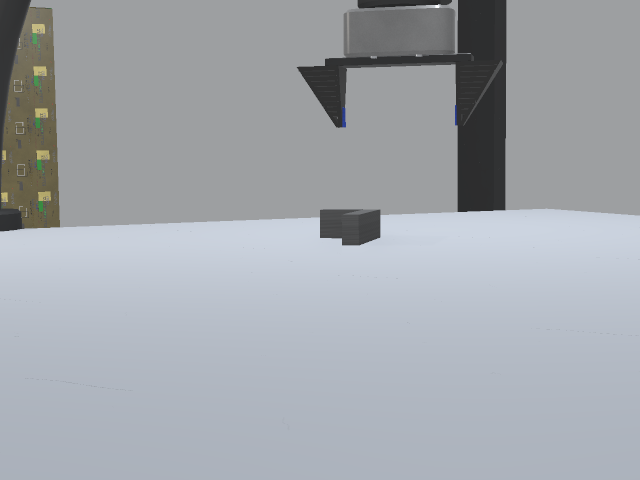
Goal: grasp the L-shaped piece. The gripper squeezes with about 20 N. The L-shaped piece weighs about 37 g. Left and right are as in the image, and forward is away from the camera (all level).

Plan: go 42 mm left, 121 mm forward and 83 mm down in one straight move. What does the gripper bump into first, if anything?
Nothing
